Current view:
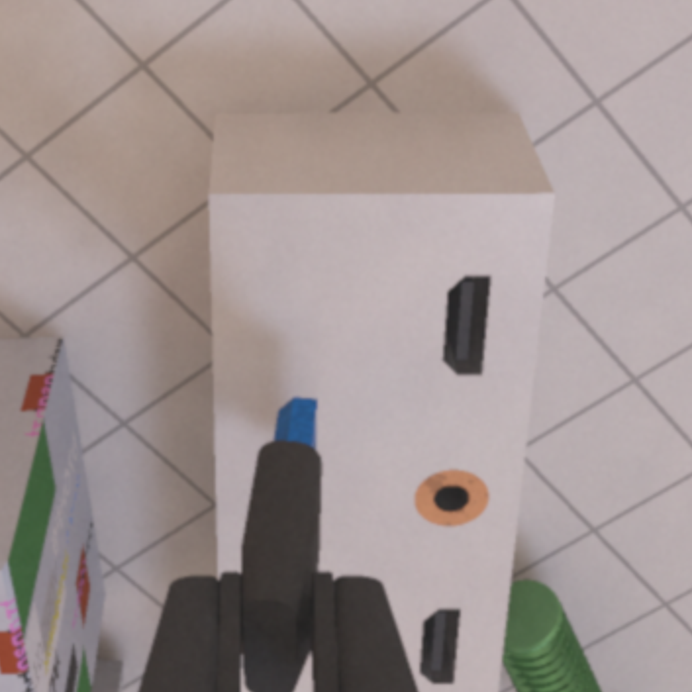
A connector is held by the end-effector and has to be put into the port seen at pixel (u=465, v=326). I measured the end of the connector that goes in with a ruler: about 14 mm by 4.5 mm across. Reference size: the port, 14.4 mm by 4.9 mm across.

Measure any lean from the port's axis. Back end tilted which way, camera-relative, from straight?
Toward the camera.
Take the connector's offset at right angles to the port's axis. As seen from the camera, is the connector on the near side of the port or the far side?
far
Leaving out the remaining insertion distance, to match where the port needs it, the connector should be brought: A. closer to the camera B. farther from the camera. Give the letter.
A
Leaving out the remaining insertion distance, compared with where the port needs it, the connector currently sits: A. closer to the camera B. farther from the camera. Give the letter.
B
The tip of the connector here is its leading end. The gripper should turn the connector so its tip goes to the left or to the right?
So the tip goes to the left.
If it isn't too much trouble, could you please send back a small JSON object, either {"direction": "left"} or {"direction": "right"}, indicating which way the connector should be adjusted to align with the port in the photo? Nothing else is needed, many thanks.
{"direction": "right"}
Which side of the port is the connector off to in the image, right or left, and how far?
Left, 21.5 mm
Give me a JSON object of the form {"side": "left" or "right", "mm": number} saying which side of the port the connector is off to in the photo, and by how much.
{"side": "left", "mm": 21.5}
